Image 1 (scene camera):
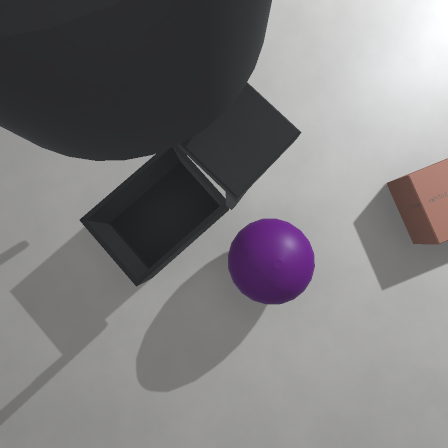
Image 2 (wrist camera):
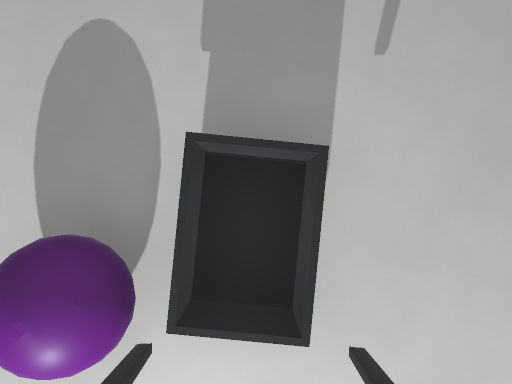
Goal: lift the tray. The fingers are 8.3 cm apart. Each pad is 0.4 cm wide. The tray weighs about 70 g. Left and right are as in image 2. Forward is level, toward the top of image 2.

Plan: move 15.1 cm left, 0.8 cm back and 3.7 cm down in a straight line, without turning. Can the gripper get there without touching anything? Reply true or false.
false
